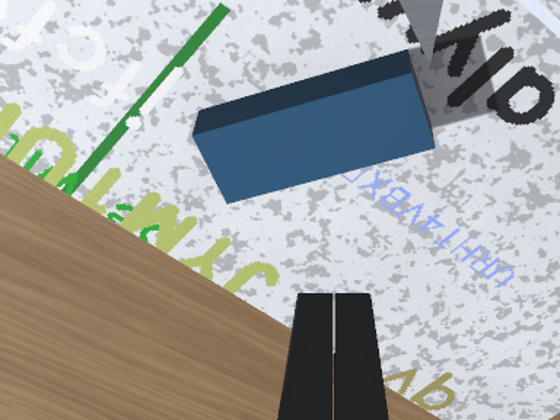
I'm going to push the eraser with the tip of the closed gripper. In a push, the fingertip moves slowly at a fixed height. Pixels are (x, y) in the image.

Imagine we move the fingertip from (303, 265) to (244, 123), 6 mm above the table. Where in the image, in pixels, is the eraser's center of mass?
(314, 128)

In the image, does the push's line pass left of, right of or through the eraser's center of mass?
Left of it

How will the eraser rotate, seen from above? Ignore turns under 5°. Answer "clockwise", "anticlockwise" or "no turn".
clockwise
